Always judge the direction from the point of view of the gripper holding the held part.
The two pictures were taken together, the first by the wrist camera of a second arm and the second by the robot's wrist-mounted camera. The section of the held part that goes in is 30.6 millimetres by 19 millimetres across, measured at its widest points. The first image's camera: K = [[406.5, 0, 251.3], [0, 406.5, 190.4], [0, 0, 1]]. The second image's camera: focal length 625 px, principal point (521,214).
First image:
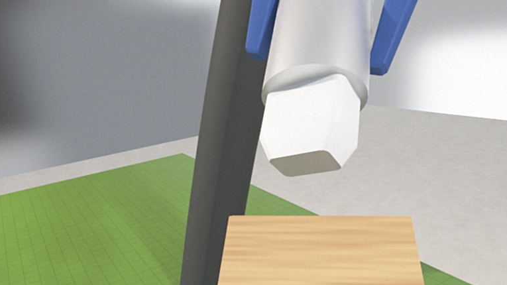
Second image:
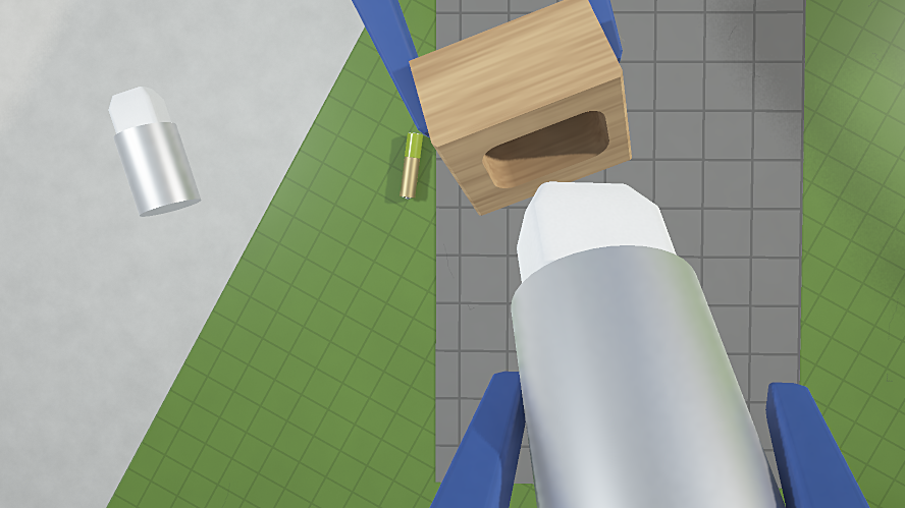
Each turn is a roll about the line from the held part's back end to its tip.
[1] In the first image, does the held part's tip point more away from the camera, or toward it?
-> toward
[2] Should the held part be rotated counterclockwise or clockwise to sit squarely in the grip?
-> counterclockwise
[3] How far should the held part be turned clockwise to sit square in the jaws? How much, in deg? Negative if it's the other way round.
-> -18
